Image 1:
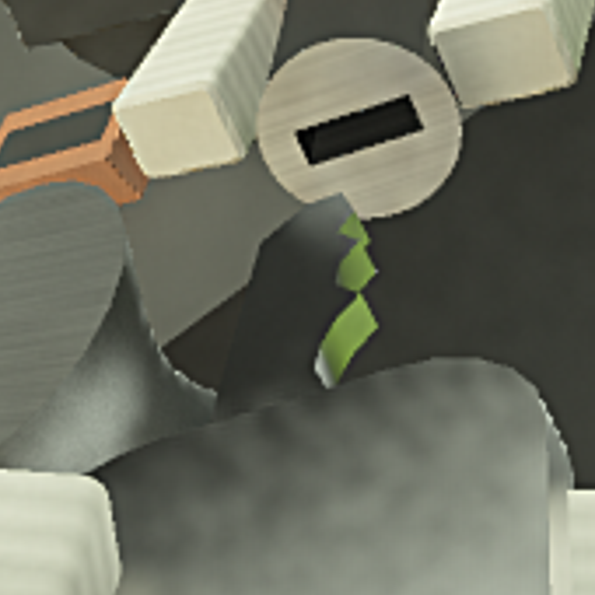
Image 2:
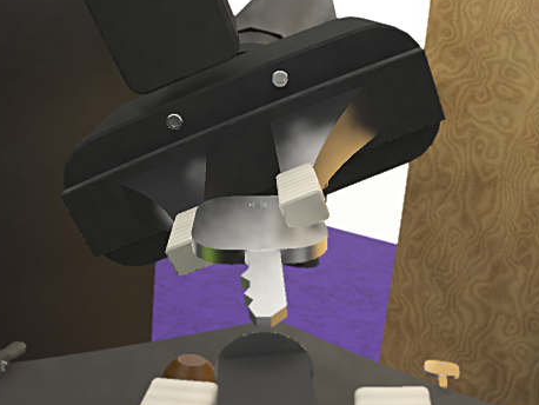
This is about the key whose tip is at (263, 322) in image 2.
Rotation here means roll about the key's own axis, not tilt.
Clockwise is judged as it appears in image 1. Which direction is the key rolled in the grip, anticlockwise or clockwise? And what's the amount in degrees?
Anticlockwise, 22.0°
